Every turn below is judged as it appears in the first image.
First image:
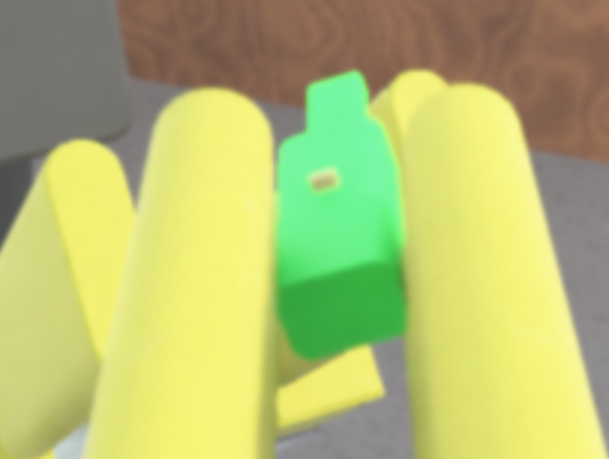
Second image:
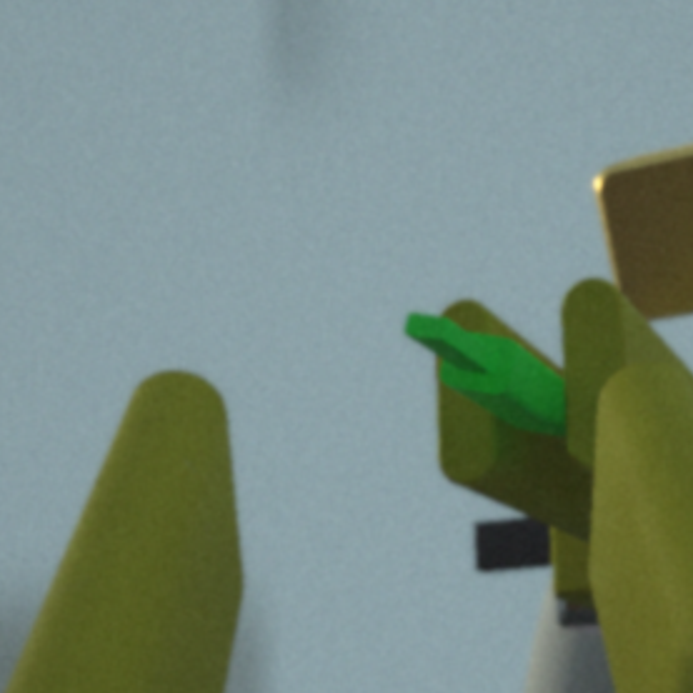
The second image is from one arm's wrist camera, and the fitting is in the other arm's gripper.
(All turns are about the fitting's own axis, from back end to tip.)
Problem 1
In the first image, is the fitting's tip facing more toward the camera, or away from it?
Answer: away
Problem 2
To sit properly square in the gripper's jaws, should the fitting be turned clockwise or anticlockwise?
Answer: clockwise
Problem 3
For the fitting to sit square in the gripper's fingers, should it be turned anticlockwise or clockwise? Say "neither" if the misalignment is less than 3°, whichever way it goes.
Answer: clockwise
